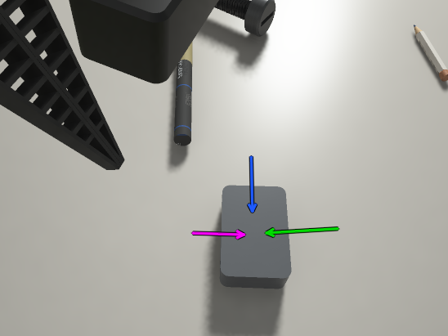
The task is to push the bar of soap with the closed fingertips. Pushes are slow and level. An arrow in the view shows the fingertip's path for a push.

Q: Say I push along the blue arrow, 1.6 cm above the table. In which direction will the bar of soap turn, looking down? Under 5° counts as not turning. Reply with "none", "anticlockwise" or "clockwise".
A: none

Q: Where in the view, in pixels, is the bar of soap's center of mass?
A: (253, 235)
